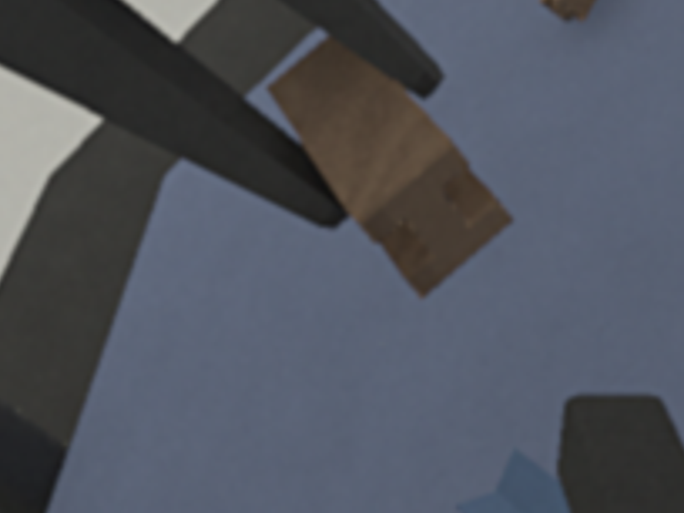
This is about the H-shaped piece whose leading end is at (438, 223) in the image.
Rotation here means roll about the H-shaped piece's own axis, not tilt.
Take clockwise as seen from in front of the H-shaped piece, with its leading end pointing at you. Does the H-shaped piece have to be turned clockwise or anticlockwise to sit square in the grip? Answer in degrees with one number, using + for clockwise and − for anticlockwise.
-18
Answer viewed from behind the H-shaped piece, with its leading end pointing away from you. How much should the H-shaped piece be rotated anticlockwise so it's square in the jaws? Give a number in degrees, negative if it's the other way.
-18
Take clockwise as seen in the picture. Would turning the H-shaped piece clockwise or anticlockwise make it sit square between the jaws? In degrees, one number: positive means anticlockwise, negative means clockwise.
+18
